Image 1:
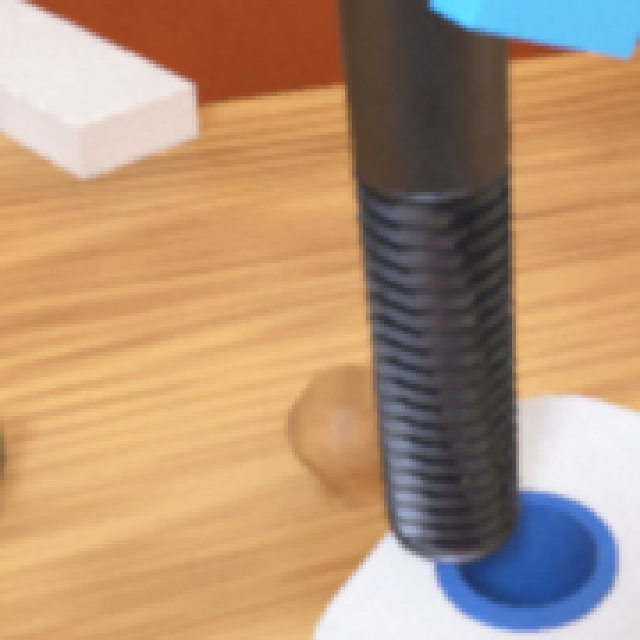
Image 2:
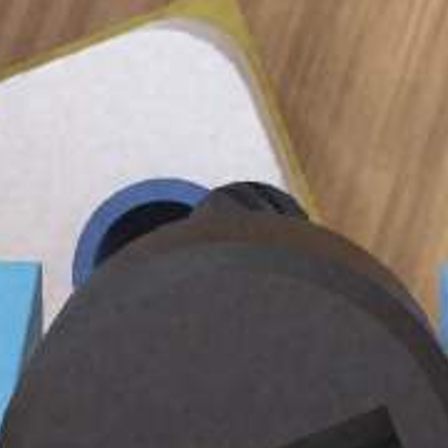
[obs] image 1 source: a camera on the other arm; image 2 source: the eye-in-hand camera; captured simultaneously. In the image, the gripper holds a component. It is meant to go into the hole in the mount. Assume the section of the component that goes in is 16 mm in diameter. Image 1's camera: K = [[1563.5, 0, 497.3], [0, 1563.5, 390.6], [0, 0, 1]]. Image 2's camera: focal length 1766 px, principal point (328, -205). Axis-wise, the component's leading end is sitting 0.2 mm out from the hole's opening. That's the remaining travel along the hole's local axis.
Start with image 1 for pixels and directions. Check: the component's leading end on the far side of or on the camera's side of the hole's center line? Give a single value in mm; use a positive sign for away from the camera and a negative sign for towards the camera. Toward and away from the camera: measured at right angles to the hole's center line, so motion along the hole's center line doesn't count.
+6
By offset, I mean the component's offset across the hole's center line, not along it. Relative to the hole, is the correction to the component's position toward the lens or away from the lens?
Toward the lens
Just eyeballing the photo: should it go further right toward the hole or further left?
It should go further right.
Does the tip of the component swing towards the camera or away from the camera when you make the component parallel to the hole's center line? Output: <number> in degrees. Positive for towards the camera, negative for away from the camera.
0
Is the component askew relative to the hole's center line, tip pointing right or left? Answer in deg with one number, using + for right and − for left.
0
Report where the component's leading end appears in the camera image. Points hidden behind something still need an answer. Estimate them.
(453, 518)
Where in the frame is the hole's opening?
(526, 554)
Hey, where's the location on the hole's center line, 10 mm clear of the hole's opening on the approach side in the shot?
(525, 491)
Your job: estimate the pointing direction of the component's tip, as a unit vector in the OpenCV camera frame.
[0.02, 0.76, 0.65]
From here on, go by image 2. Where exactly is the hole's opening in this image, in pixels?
(163, 272)
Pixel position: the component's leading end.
(248, 247)
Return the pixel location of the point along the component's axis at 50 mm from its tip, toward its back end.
(244, 333)
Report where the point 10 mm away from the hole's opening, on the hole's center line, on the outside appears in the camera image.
(159, 287)
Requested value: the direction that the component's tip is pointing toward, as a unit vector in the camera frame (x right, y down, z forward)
[-0.04, 0.10, 0.99]
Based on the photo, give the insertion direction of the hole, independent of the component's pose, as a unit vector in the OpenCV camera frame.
[-0.04, 0.10, 0.99]
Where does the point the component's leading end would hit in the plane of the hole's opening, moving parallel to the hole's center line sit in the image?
(248, 246)
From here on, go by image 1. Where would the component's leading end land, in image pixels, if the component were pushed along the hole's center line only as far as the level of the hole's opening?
(453, 519)
